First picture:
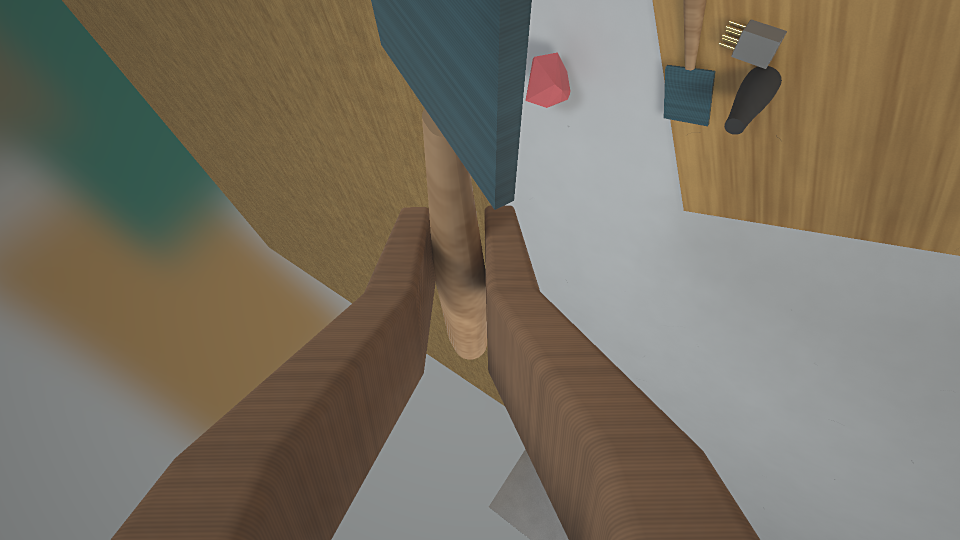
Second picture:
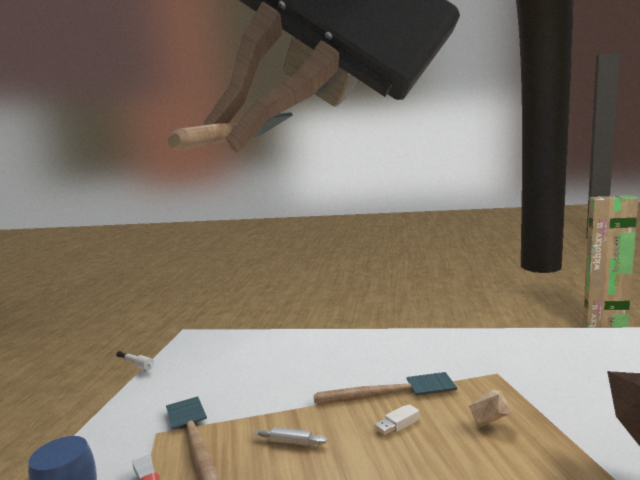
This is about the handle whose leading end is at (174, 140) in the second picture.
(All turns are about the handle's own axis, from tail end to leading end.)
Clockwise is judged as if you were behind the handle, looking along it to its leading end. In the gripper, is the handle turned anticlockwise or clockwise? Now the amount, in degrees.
anticlockwise, 29°
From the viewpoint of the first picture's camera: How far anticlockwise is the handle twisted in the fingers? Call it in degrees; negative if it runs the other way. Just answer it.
29
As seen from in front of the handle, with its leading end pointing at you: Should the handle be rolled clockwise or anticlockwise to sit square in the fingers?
anticlockwise
